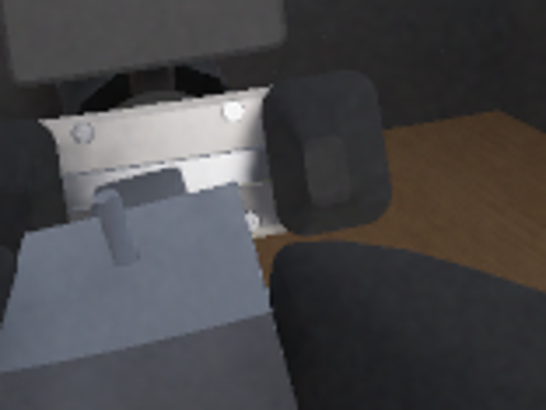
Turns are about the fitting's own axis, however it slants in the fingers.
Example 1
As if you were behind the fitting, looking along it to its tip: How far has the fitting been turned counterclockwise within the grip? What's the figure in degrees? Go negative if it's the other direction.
+16

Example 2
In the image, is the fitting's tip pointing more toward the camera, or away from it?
Away

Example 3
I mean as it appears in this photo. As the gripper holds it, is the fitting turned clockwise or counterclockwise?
Counterclockwise

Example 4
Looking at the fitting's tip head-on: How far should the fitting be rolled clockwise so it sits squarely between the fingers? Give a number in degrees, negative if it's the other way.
-16

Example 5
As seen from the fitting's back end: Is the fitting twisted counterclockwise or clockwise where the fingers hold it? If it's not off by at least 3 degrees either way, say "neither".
Counterclockwise
